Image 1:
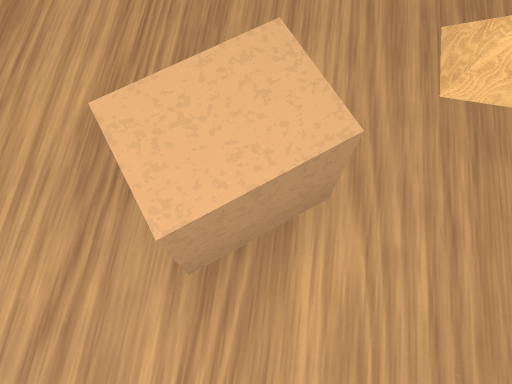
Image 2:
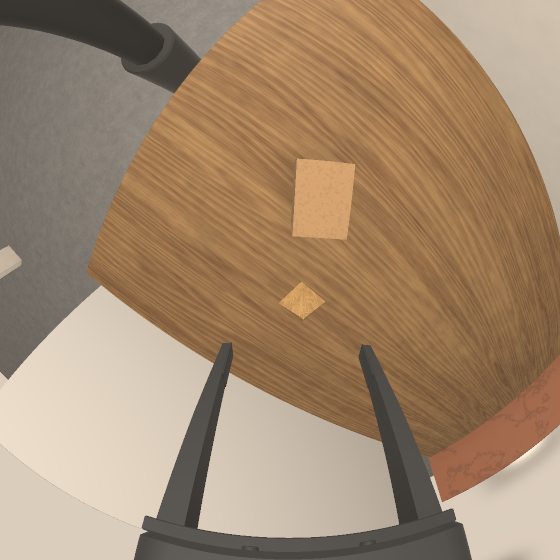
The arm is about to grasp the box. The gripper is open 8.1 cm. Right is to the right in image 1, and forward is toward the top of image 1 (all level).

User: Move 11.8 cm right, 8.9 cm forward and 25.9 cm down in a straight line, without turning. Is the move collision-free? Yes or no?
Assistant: No
